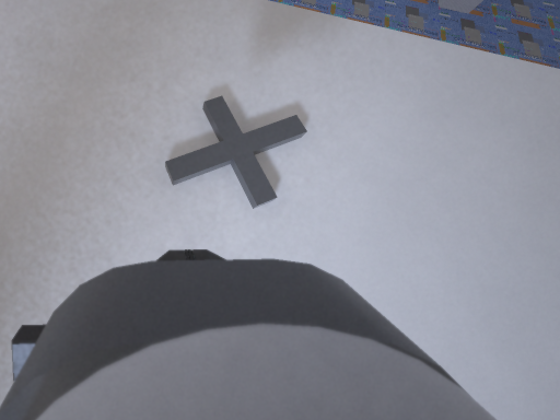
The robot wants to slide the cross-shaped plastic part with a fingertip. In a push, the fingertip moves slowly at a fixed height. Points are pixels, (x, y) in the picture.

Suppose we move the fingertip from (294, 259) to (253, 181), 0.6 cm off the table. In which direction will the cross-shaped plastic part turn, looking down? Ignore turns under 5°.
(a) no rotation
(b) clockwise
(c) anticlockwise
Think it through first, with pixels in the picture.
In the picture, it goes mostly up.
The center of mass is at (236, 148).
The push's line passes through the center of mass.
Pushing up, through the center of mass, slides it with almost no turn.
Answer: a
